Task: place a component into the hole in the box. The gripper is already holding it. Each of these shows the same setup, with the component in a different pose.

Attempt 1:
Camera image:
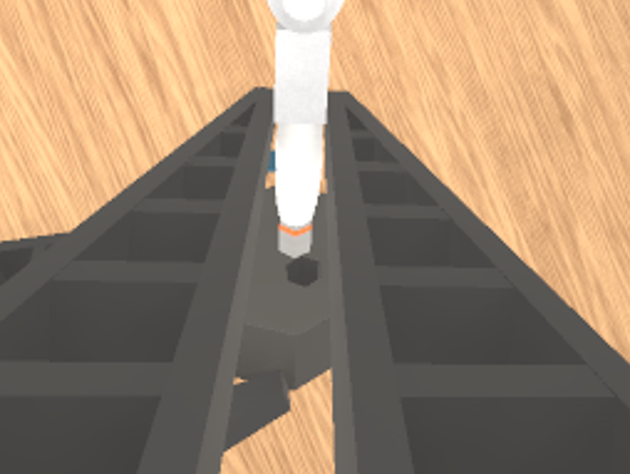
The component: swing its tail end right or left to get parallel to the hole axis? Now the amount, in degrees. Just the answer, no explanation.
0°
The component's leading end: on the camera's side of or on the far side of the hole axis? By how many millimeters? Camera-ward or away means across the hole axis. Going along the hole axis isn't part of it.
2.9 mm to the camera's side
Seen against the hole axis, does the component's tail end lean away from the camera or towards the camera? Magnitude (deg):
0°
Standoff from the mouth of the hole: 10.3 mm

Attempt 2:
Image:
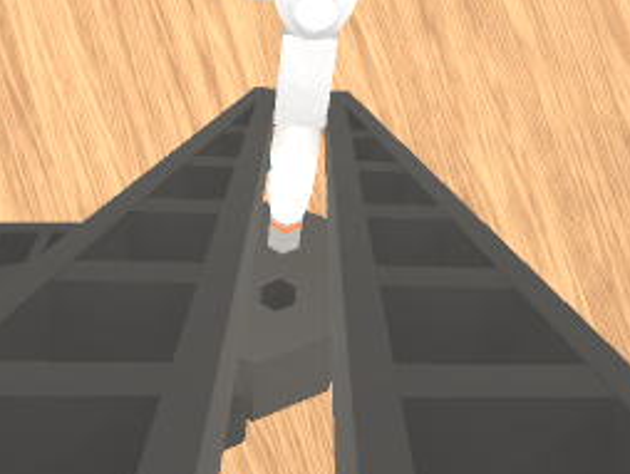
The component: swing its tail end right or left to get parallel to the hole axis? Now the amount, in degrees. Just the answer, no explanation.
3° left
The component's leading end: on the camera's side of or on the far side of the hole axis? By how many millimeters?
5.3 mm to the far side
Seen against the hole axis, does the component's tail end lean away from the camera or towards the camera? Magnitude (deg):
4° towards
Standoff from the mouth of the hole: 8.8 mm

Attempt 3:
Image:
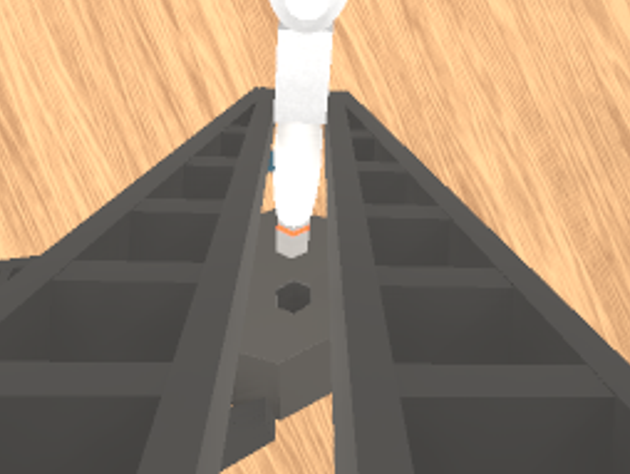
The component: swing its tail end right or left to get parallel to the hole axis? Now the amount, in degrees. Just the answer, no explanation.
4° left
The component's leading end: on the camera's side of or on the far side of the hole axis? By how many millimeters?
0.1 mm to the camera's side
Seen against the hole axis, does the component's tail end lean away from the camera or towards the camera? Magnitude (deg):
2° towards
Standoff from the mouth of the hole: 14.1 mm

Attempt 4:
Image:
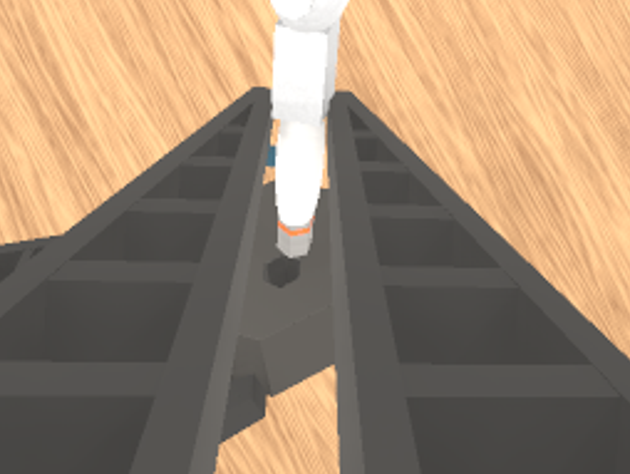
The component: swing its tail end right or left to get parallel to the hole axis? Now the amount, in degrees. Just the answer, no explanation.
11° left
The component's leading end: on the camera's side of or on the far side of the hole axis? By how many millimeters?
1.5 mm to the far side
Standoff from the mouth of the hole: 4.1 mm

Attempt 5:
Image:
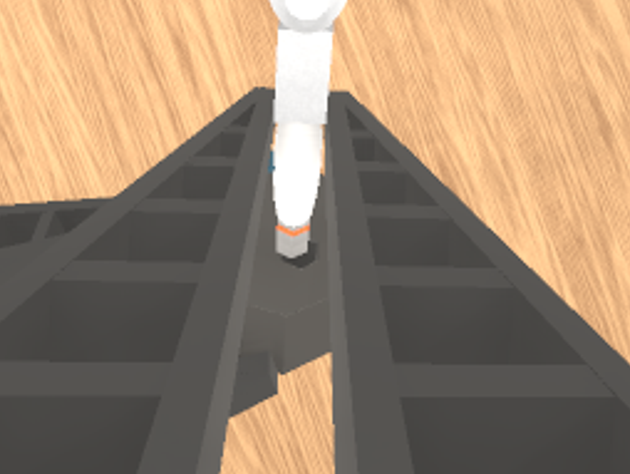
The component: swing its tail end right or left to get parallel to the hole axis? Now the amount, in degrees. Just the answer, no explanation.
0°
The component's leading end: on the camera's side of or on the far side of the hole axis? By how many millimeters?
0.9 mm to the camera's side
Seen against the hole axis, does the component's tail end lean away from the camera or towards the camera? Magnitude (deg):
0°
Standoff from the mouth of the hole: 2.7 mm

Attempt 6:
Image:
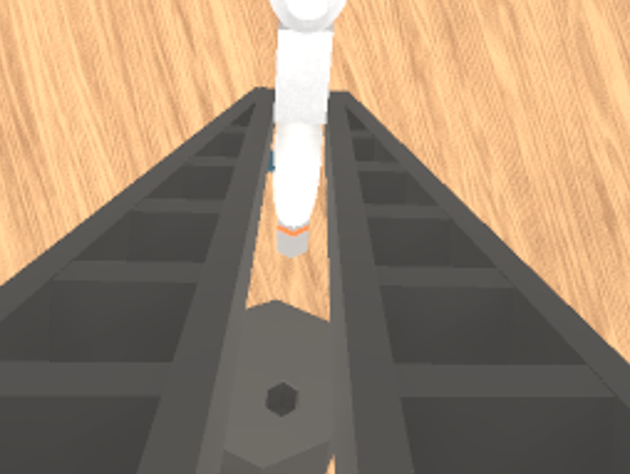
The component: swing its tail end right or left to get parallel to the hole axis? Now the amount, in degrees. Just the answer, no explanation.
3° right
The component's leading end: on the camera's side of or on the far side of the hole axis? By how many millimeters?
2.3 mm to the camera's side
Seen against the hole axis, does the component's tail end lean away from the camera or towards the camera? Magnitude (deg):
0°
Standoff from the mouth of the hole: 50.0 mm

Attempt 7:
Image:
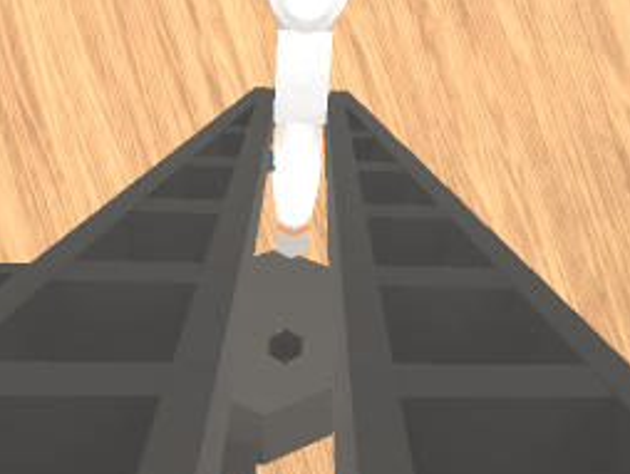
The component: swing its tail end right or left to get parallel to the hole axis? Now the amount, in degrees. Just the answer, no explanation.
0°
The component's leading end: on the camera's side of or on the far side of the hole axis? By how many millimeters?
0.0 mm
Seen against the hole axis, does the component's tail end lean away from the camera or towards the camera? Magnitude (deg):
0°
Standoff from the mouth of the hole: 29.2 mm
